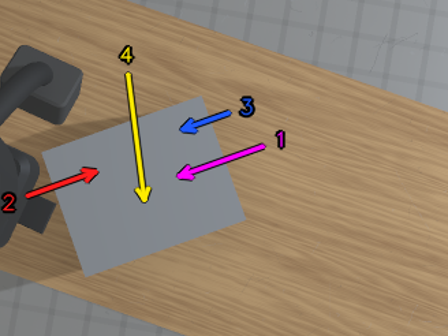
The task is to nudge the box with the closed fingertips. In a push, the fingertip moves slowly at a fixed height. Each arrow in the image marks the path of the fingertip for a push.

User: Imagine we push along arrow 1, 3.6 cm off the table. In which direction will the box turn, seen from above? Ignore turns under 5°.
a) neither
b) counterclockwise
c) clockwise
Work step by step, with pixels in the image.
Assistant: The push goes from (263, 146) to (179, 176).
In the image, it goes mostly left.
The center of mass is at (143, 186).
The push's line passes through the center of mass.
Pushing left, through the center of mass, slides it with almost no turn.
Answer: a
